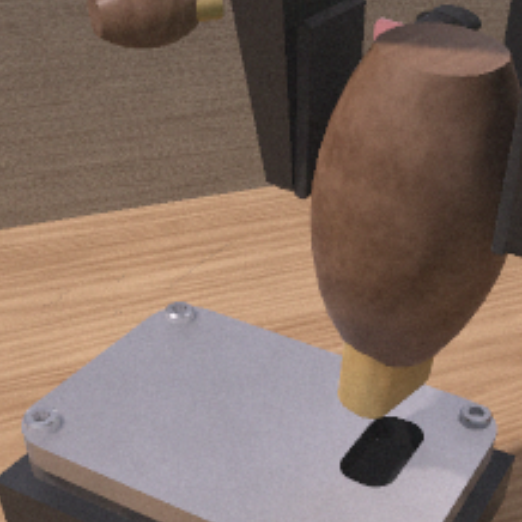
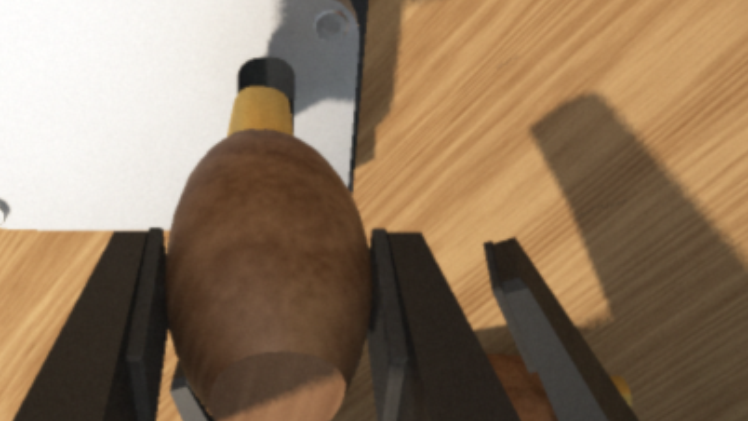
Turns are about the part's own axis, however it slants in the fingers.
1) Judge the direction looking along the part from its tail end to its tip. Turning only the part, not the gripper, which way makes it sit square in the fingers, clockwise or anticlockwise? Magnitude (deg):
11 deg anticlockwise

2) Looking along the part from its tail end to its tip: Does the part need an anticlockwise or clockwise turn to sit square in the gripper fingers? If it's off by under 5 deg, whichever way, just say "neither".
Anticlockwise
